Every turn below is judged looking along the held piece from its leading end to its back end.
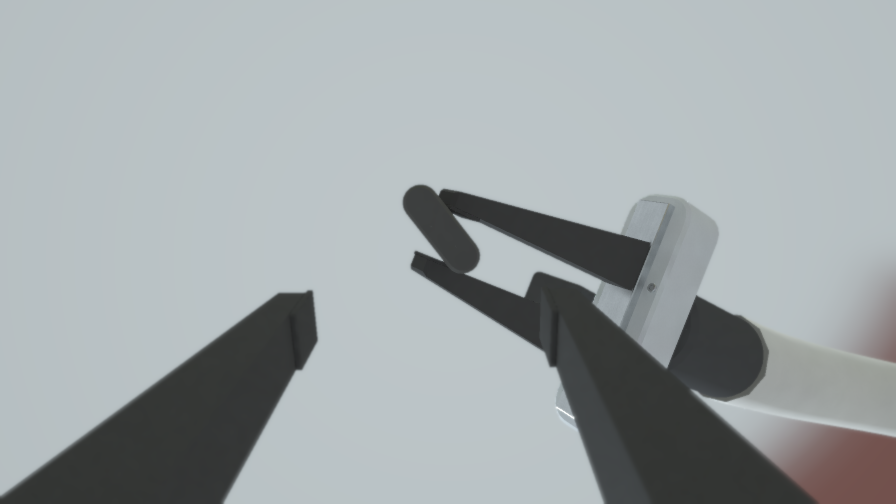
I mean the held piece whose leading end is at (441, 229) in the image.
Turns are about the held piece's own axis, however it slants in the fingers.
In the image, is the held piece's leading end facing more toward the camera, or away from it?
toward
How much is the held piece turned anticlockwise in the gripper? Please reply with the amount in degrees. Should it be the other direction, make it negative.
-30
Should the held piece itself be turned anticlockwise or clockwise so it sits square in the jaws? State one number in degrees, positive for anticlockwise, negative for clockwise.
30
